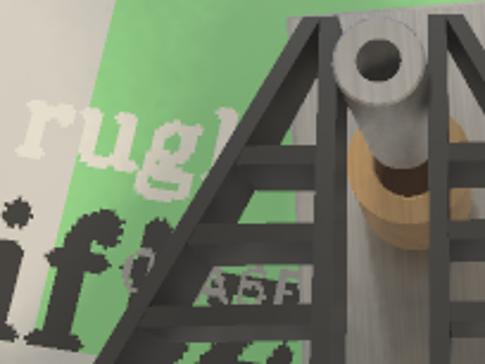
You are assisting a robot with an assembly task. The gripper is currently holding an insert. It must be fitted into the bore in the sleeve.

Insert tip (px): [403, 132]
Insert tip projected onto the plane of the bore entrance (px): [409, 162]
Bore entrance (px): [409, 161]
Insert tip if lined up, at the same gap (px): [402, 132]

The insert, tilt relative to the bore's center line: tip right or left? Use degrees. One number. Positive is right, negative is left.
1

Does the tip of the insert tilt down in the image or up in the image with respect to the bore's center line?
Up

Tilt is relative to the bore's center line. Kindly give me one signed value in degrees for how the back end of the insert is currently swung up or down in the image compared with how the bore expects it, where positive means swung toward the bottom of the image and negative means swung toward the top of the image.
+2°
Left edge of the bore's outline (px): [373, 162]

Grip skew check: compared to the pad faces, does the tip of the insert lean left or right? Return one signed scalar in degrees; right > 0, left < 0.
1
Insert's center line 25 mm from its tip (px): [381, 67]
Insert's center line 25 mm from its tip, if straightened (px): [386, 58]
